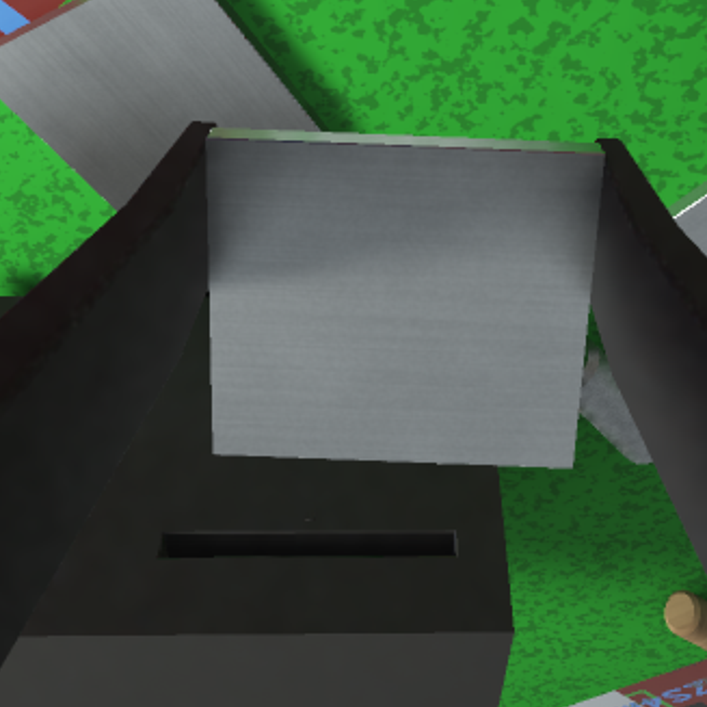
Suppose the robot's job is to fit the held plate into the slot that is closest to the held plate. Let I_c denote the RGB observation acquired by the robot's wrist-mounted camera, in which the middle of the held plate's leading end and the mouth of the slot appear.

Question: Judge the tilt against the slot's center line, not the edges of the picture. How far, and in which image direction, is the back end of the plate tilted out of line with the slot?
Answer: 1.5° to the right
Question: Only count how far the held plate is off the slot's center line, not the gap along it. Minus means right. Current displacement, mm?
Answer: -14.3 mm
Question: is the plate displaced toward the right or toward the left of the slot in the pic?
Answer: toward the right
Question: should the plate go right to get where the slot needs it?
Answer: no
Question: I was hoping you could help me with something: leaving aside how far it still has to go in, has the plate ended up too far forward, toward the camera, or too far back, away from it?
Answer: forward
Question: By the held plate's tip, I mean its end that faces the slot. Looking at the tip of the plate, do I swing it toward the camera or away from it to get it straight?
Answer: Away
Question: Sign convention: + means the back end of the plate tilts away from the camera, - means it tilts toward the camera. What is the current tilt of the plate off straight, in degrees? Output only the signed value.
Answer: +19.5
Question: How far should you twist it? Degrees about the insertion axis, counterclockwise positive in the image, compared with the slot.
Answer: +2.6
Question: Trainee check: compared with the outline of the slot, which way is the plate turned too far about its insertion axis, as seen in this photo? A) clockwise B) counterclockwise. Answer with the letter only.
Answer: A
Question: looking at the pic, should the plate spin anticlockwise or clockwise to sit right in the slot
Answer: anticlockwise
